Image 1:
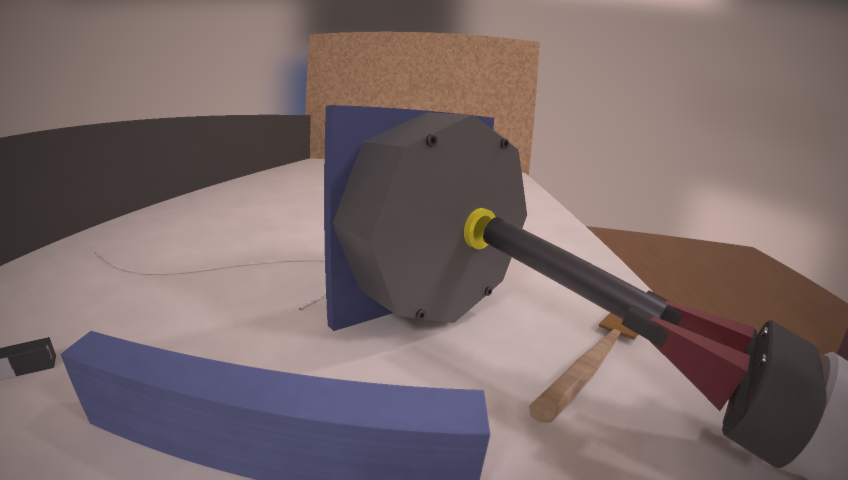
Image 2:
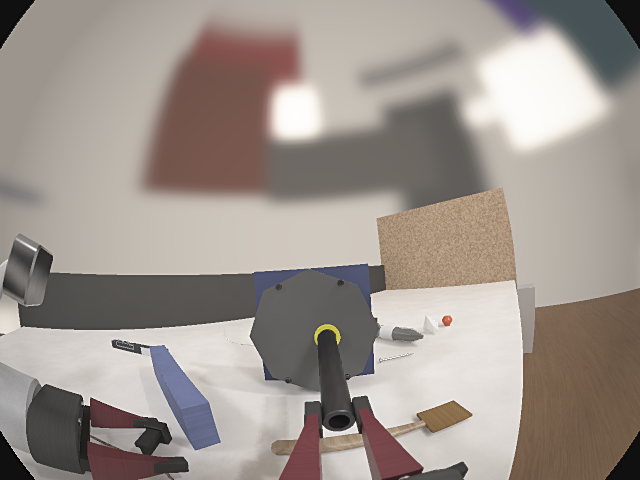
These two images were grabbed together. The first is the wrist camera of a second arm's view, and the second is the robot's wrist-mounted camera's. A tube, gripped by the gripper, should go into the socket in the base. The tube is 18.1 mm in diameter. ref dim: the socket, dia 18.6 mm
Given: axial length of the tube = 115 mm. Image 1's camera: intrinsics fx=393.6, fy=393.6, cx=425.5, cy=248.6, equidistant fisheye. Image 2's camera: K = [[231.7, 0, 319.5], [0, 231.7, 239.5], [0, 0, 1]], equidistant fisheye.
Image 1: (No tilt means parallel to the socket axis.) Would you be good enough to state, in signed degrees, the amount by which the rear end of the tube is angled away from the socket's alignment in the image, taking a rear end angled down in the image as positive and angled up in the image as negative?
+8°
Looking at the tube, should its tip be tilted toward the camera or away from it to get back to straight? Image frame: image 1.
away
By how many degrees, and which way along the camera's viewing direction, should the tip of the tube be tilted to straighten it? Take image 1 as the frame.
5° away from the camera
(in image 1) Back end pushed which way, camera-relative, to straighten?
Toward the camera.
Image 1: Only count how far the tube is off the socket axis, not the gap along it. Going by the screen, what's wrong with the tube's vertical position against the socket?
It's high
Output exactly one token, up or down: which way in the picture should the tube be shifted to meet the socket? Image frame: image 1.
down
